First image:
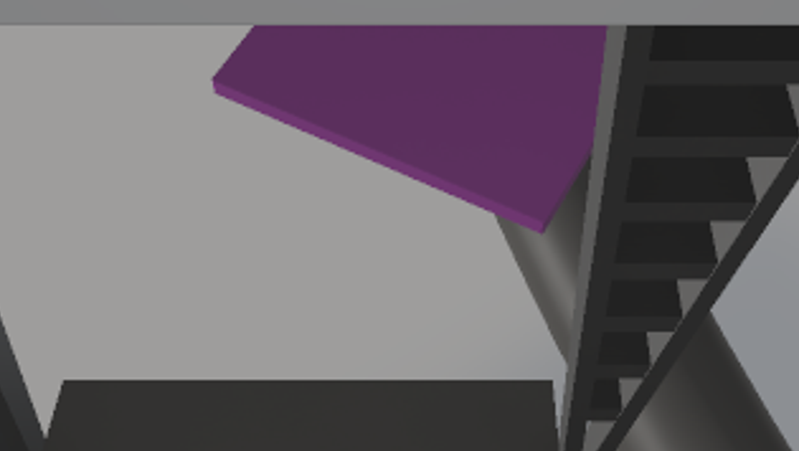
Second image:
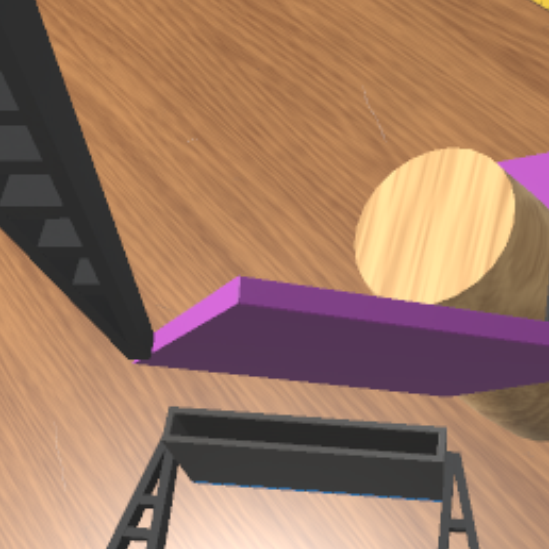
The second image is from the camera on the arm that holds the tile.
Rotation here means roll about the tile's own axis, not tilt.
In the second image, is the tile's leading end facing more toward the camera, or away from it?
away
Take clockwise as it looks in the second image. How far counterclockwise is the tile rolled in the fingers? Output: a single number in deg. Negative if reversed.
-4
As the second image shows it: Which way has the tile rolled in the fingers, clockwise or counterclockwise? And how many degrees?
clockwise, 4°
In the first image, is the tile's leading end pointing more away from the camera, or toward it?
toward
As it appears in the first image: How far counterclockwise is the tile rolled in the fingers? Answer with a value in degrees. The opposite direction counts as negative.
4
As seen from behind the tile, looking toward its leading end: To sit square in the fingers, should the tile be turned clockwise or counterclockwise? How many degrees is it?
counterclockwise, 4°
